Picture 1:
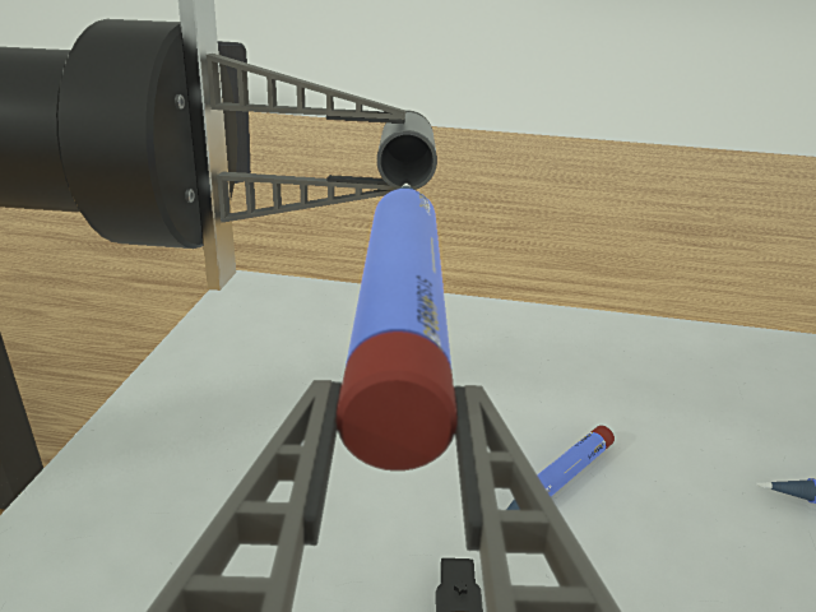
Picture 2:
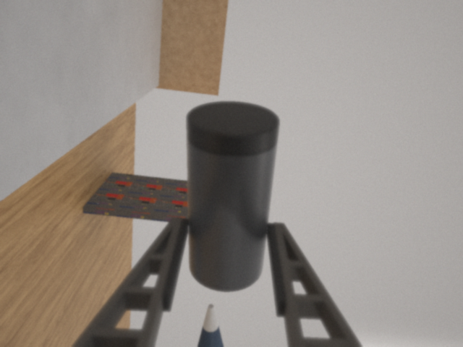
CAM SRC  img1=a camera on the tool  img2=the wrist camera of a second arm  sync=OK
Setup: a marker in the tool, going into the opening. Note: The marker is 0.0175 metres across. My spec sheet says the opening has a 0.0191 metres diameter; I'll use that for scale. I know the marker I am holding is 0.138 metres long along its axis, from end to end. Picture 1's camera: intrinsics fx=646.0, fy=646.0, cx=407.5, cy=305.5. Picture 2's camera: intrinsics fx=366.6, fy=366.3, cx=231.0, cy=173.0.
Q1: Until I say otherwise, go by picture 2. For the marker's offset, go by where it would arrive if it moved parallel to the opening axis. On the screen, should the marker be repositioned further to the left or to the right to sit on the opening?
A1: It should be repositioned further to the right.
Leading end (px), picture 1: (406,186)
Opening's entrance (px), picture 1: (406,161)
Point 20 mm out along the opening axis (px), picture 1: (406,174)
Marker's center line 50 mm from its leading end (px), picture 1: (404,232)
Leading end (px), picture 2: (210,306)
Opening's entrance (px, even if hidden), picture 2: (226,264)
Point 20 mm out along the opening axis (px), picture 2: (223,309)
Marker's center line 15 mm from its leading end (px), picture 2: (210,336)
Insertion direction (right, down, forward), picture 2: [0.04, -0.87, -0.50]
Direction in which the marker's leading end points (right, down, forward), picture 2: [0.03, -0.87, -0.49]
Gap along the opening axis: 18.7 mm
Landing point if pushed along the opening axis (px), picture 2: (211,263)
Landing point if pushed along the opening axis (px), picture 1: (406,173)
